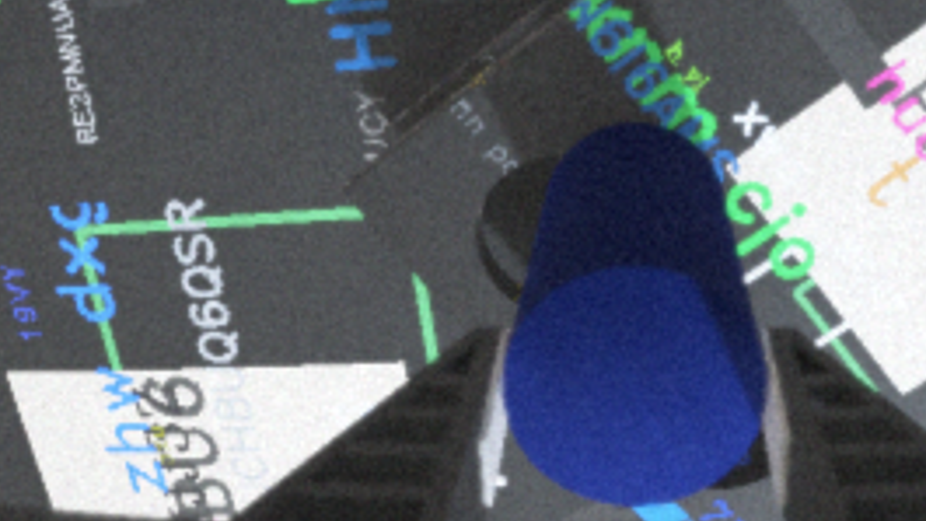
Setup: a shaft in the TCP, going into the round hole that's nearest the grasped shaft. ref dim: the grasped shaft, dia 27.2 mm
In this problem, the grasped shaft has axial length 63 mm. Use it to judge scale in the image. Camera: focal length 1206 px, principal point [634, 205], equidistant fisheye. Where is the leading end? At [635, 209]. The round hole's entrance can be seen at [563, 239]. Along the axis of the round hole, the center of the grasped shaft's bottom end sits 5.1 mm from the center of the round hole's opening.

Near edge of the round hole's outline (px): [575, 156]
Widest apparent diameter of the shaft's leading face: 179 px
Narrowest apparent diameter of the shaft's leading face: 171 px
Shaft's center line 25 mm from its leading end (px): [635, 265]
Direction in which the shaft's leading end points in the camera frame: [0.00, -0.29, 0.96]
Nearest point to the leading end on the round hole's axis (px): [560, 252]
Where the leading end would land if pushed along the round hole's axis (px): [636, 197]
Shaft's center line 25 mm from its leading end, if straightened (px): [629, 280]

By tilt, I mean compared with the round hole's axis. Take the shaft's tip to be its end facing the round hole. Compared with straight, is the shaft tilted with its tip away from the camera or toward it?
It's tilted with its tip away from the camera.

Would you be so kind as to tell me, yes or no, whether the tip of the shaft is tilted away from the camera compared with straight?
Yes

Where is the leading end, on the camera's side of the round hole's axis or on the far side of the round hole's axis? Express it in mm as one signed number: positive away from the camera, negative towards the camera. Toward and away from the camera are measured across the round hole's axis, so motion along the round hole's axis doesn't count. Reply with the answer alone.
-9

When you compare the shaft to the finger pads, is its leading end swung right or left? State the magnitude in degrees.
0°

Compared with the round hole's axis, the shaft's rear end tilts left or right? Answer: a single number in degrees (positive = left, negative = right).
-1

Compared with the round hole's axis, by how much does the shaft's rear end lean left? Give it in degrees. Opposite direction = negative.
-1
